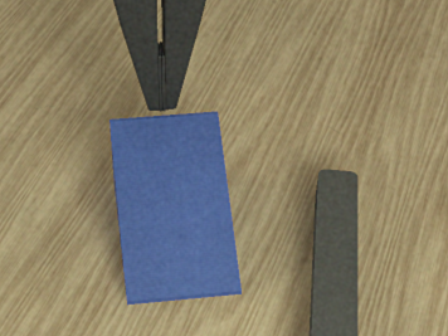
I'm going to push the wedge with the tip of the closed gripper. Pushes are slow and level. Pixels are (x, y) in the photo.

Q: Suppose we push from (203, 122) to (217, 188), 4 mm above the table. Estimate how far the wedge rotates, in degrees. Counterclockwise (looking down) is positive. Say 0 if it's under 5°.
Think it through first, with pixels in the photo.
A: In the photo, it goes mostly down.
The center of mass is at (171, 197). Projected to the push's height, it's at (171, 213).
The push's line passes right of the center of mass.
Pushing down, right of the center of mass, turns it clockwise.
Answer: -12
